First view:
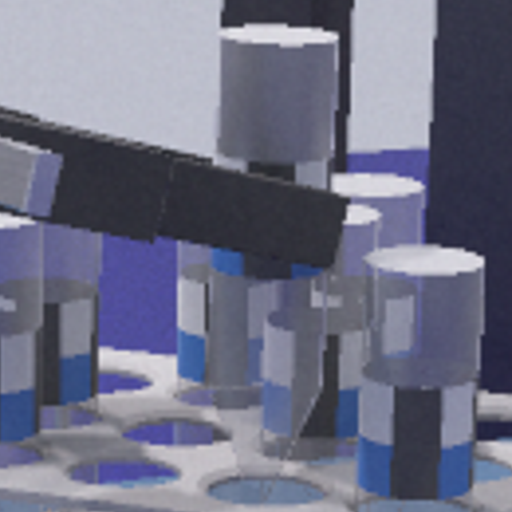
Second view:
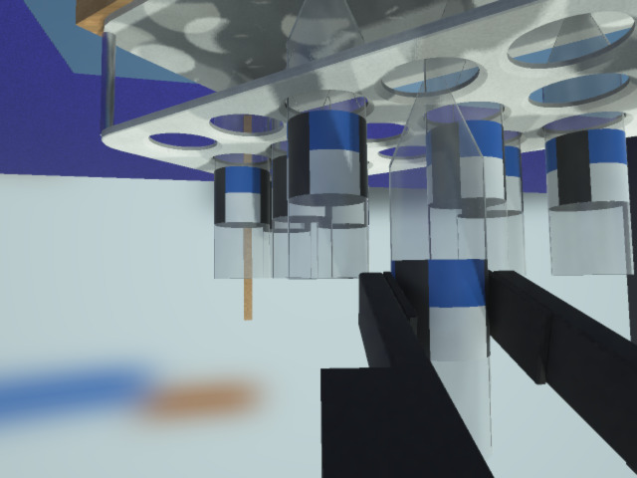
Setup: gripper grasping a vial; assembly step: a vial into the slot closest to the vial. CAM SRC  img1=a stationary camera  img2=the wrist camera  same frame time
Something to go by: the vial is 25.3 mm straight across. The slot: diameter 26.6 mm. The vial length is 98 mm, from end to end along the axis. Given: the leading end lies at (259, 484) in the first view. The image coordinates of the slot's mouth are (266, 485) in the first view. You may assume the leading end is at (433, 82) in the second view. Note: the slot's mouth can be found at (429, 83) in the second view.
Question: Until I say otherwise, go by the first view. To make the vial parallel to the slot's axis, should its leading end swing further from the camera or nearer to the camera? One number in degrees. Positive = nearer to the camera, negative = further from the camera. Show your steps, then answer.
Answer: If it were straight, the vial would be seen about 73° from end-on
It's seen about 73° from end-on
Its rear end leans 73 - 73 = 0°
So: 0
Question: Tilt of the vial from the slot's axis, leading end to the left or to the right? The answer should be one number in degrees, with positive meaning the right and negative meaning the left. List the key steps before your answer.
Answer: Leading end at (259, 484)
50 mm back along its center line: (269, 260)
If it were straight, that would be at (265, 261)
The difference has a component of 3.4 px to the right
At about 4.67 px/mm, that's 3.4 / 4.67 = 0.7 mm
Its rear end leans asin(0.7 / 50) = 1° that way, so its leading end points to the left
So: -1
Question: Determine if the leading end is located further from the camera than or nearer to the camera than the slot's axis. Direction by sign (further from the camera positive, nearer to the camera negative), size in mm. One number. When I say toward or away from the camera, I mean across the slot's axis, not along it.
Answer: 0.1
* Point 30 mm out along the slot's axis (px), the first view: (269, 353)
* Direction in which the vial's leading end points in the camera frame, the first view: [-0.03, 0.94, 0.35]
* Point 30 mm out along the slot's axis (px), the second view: (432, 190)
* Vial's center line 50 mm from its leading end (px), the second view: (437, 264)
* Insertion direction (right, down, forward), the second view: [-0.01, -1.00, 0.07]
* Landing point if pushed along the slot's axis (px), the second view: (433, 82)
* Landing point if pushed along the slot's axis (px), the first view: (259, 485)
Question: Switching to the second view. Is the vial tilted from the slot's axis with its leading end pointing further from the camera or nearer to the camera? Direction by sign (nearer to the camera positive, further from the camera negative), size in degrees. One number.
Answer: 1
